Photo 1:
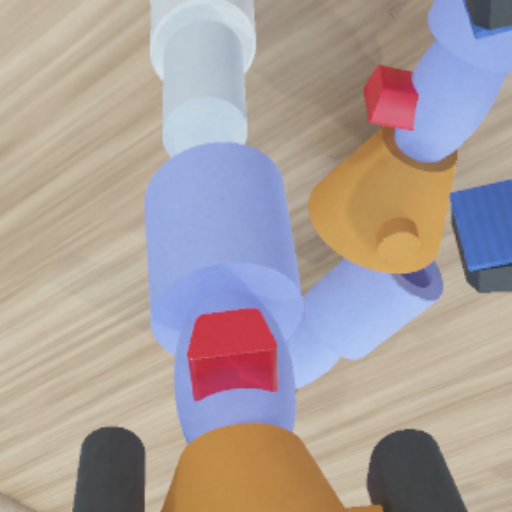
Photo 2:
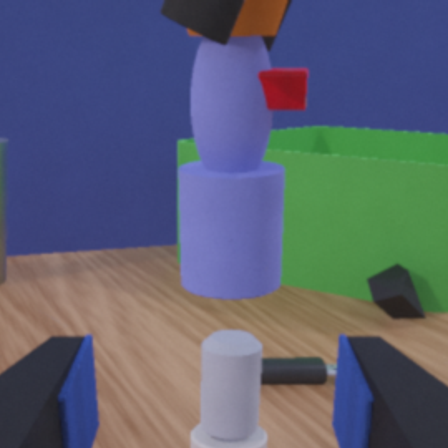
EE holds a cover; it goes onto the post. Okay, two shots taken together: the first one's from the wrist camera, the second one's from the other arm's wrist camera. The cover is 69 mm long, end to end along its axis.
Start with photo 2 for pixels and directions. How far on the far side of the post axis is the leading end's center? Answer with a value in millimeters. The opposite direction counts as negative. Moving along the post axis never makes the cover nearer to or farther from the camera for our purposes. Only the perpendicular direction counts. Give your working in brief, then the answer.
Photo 2: leading end at (230, 283), post at (232, 336)
Photo 1: leading end at (213, 198), post at (204, 142)
Let g be the gap along the axis, d the offset away from photo 2's camera, and s the offset to the right in photo 2
s ≈ -0.7 mm
In photo 2 it looks 11.5 mm out along the axis: 0.94 g + 0.33 d = 11.5
In photo 1 it looks 1.2 mm across the axis (right is positive): -0.99 d - 0.16 s = 1.2
Solving: g = 12.6 mm, d = -1.1 mm
So: -1.1
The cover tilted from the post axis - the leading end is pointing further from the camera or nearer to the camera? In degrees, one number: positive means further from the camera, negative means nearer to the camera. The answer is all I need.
+3
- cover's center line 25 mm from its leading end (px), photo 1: (227, 322)
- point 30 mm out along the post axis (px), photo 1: (207, 279)
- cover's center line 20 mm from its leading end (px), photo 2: (231, 188)
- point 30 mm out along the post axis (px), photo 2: (236, 199)
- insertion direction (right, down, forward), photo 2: [-0.02, 0.91, 0.41]
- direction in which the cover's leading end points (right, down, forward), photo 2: [0.00, 0.89, 0.46]
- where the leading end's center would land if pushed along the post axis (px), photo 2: (229, 338)
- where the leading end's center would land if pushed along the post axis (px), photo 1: (212, 144)
